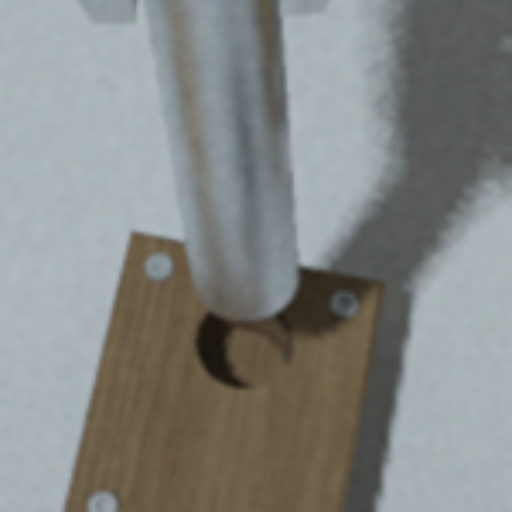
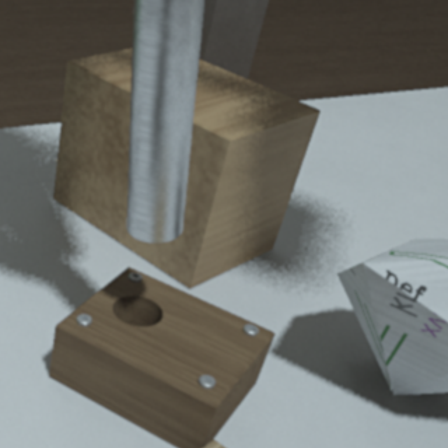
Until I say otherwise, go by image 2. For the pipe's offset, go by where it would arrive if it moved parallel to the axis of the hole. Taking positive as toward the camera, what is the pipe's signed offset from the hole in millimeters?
+1.2 mm

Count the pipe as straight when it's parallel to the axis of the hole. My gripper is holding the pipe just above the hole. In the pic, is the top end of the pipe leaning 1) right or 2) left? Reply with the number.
2

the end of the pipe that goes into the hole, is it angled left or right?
right

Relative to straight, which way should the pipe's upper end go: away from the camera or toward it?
Its upper end should go away from the camera.
